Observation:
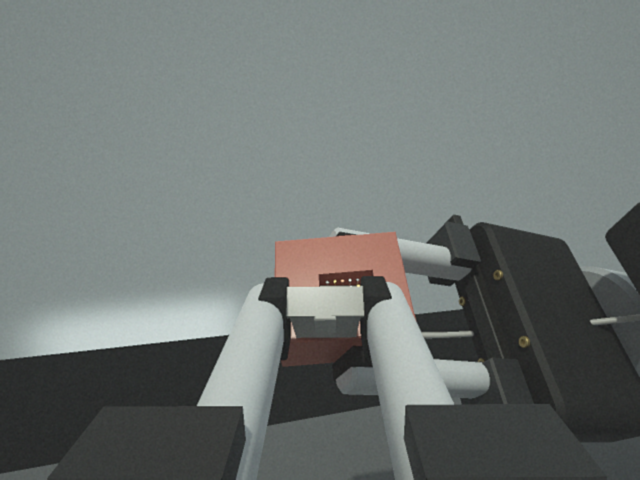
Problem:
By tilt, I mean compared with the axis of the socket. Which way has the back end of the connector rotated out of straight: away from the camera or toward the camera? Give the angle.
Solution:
Toward the camera, 8.0°

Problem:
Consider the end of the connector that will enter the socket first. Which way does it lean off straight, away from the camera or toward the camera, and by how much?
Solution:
Away from the camera, 8.0°

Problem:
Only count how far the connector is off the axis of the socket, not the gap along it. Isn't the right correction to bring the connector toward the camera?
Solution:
No

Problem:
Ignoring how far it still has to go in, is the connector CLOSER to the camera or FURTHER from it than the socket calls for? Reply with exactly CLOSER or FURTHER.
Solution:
CLOSER

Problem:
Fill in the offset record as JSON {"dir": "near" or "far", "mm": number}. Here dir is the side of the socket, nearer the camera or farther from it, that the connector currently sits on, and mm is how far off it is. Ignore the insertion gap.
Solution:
{"dir": "near", "mm": 19}

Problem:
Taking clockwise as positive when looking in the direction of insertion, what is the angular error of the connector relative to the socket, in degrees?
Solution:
3.9°

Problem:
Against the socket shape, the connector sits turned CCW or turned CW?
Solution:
CW

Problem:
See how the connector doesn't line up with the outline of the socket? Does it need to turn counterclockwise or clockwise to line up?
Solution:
counterclockwise

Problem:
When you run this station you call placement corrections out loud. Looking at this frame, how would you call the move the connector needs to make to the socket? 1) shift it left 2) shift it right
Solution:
2

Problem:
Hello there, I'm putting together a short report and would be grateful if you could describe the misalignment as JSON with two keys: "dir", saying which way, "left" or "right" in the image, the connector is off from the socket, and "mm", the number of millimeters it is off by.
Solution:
{"dir": "left", "mm": 8}

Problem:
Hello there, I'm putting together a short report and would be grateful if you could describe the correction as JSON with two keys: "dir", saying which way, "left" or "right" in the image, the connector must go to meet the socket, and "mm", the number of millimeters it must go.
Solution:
{"dir": "right", "mm": 8}
